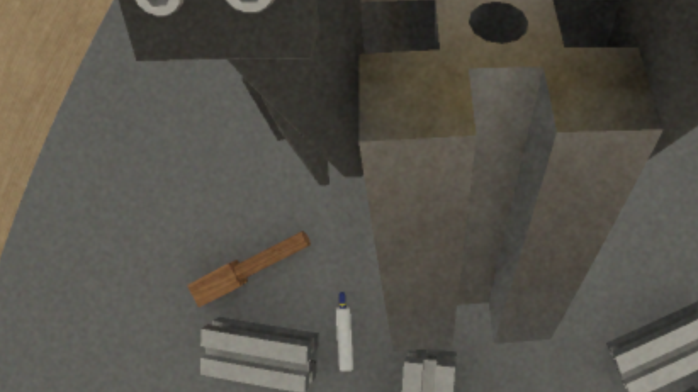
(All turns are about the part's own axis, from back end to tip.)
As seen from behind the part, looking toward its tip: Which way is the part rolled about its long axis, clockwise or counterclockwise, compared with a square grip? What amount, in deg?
5° counterclockwise

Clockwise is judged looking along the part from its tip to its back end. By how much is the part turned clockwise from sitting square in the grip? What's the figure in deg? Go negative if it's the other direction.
5
